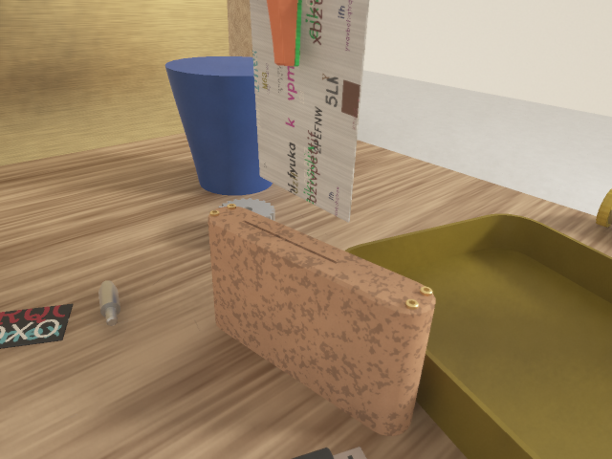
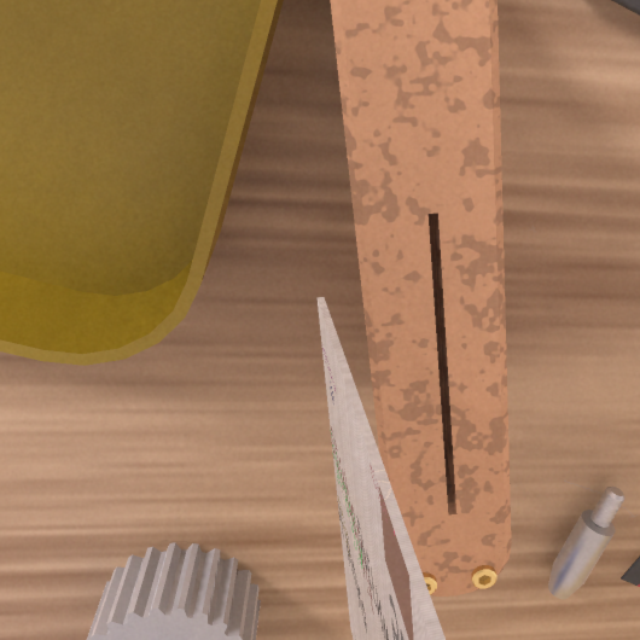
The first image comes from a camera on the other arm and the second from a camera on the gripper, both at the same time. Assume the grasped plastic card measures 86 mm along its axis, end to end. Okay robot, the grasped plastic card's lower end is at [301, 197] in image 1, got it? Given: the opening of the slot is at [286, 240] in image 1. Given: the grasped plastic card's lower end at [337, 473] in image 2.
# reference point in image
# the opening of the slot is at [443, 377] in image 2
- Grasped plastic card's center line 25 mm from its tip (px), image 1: [302, 148]
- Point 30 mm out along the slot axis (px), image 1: [287, 174]
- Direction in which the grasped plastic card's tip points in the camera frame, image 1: [-0.02, 0.78, 0.63]
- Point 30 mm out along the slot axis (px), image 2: [468, 504]
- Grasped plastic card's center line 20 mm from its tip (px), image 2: [359, 557]
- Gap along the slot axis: 12.7 mm
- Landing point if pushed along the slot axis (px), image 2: [338, 422]
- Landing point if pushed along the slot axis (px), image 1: [301, 223]

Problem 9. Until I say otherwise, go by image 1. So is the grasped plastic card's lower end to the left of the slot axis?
No

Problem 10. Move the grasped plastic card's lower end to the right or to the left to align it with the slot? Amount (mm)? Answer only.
6.3 mm left

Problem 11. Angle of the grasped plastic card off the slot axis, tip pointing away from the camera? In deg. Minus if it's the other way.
10

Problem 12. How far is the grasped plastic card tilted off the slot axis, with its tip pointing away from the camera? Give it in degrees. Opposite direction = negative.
10

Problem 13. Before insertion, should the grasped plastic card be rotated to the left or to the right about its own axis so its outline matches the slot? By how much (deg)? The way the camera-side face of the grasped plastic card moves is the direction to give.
2° right

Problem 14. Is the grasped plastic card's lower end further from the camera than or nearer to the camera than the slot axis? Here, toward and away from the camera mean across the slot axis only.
Further

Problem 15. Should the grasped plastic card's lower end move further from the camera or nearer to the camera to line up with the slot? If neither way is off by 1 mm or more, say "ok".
Nearer

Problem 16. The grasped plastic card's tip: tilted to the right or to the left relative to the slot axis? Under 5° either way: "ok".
ok
